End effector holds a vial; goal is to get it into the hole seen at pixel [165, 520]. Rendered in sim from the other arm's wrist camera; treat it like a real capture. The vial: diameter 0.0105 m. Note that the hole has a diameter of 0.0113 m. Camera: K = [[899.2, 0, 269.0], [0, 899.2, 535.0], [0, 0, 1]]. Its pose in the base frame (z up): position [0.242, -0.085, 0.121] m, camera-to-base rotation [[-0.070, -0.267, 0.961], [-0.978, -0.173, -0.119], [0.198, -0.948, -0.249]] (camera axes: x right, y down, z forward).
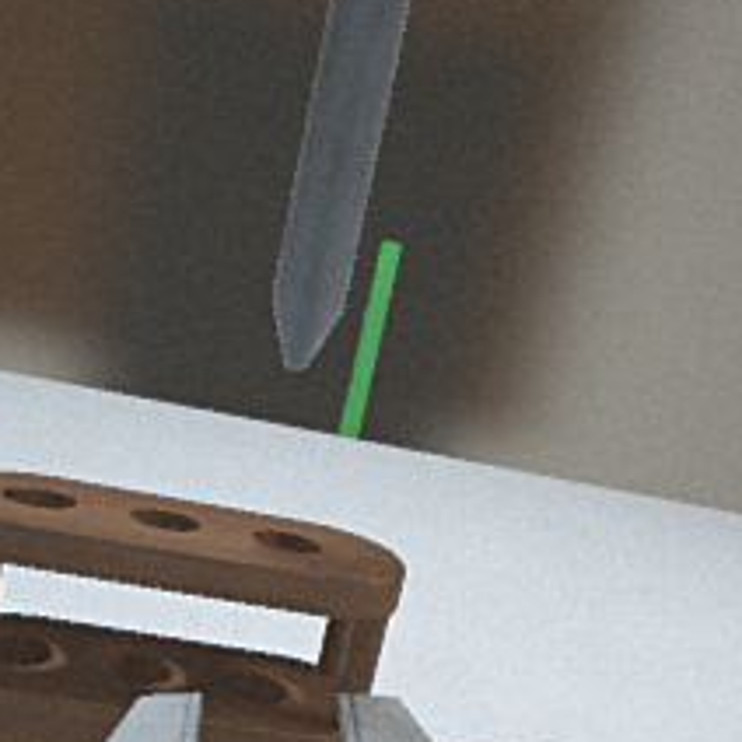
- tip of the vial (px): [294, 369]
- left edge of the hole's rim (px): [130, 513]
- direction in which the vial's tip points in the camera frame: [-0.20, 0.95, 0.25]
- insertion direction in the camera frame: [-0.20, 0.95, 0.25]
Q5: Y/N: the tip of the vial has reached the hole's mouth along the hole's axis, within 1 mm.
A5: no
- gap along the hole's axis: 27.0 mm
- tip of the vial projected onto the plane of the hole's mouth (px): [258, 542]
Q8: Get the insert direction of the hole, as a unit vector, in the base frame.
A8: [0.00, 0.00, -1.00]
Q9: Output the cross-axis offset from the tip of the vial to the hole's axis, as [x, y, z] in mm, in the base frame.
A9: [3.8, 14.6, 0.0]
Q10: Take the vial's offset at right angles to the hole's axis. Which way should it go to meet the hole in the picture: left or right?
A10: Left
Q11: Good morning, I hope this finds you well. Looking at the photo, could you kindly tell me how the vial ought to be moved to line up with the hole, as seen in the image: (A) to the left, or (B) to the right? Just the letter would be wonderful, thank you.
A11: A
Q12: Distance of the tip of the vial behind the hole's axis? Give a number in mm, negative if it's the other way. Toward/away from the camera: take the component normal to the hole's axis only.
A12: -2.9
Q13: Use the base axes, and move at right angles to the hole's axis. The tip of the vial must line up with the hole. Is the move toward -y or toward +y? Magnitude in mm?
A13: 14.6 mm +y
